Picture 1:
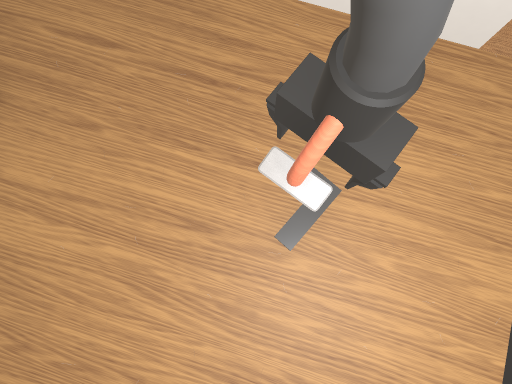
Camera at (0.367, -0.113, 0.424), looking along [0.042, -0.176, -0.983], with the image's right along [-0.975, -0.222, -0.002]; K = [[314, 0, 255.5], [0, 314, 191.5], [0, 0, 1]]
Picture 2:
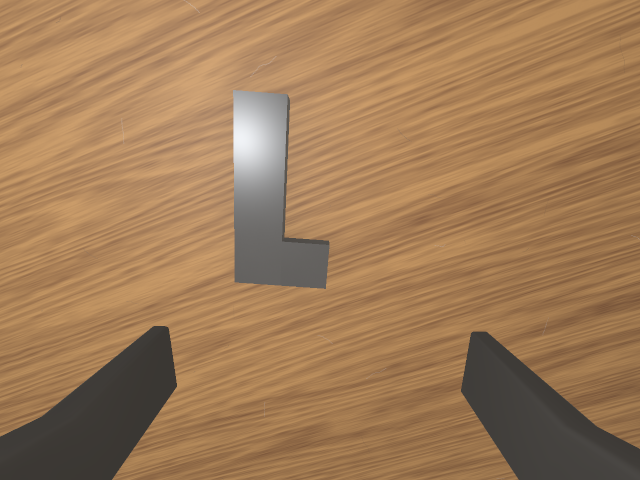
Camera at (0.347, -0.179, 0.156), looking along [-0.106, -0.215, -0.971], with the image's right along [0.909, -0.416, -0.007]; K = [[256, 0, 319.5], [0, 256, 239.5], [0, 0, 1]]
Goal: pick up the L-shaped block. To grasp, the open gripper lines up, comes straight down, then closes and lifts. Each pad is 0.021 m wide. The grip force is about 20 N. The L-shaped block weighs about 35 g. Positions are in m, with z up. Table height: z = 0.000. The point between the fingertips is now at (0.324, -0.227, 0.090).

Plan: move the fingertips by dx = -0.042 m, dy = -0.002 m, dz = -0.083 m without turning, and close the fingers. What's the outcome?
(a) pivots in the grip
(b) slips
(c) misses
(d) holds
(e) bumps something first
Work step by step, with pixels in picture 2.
Open fingertips: (192, 294) and (330, 296)
Their height above the table: 0.007 m
Way in: clear.
The fingers overlap it by 0.004 m from their tips.
They meet a corner or a slope.
That's too steep for friction to hold.
Answer: b

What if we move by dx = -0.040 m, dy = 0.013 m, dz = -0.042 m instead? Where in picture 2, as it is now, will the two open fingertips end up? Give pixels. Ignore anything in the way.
(136, 303) and (323, 306)

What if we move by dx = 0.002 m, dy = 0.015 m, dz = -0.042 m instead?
(210, 265) and (407, 268)

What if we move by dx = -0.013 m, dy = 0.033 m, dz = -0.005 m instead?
(82, 273) and (378, 278)

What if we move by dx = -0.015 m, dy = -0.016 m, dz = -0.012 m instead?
(179, 384) and (419, 388)
